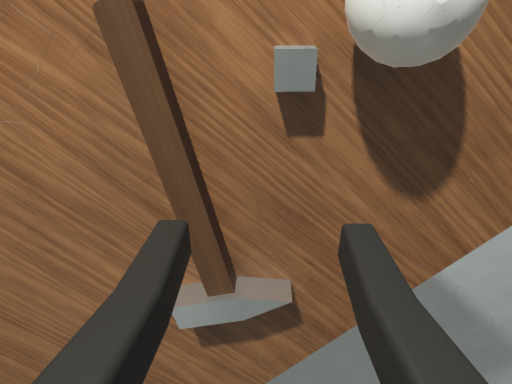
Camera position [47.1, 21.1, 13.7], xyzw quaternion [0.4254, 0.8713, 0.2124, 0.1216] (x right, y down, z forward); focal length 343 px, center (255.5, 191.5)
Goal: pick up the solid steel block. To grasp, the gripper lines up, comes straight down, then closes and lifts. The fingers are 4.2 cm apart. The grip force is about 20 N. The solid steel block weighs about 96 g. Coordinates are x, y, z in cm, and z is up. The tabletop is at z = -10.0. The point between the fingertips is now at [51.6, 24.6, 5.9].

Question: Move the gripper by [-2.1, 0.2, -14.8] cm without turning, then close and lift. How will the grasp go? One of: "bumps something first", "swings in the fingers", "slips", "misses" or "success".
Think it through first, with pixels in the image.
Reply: Open fingertips: [256, 82] and [322, 83]
Their height above the table: 1.1 cm
Way in: clear.
The fingers overlap it by 0.9 cm from their tips.
Width at the pads: 2.4 cm
Once gripped, the pads press on it head-on.
Weight: about 96 g
Center of mass: [294, 68], 0.9 cm horizontally from the middle of where it's gripped
The pads can hold that.
Answer: success

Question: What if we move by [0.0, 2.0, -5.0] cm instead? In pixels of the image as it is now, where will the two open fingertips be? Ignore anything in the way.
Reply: [253, 192] and [352, 194]

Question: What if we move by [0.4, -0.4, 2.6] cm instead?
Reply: [139, 312] and [333, 317]
